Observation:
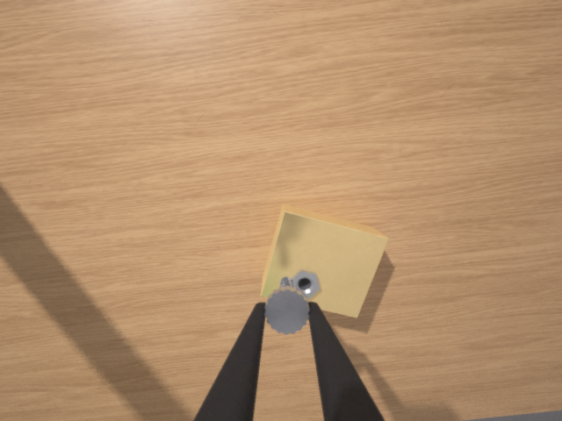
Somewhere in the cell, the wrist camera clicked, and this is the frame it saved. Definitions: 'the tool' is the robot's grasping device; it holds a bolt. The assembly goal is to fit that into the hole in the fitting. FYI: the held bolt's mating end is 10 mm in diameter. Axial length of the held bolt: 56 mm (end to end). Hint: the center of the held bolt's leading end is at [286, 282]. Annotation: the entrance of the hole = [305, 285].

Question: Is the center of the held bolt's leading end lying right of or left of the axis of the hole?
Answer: left
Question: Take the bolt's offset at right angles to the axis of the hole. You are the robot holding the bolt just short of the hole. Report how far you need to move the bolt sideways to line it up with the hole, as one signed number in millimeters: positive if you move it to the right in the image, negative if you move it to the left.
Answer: +14.6 mm
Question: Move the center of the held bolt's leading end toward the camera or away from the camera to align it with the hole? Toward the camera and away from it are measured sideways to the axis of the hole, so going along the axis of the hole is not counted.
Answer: away
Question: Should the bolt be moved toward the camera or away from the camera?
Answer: away from the camera
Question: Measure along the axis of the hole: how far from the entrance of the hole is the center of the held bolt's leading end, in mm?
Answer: 13.3 mm
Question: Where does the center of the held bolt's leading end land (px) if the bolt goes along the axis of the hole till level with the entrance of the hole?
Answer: [285, 274]
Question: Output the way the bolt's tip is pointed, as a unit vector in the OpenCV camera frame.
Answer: [0.02, 0.01, 1.00]
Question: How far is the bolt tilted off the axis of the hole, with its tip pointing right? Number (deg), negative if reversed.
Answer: 0.0
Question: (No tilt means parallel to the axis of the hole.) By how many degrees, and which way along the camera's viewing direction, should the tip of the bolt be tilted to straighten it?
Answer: 14.1° toward the camera
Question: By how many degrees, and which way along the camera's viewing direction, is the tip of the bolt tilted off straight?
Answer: 14.1° away from the camera
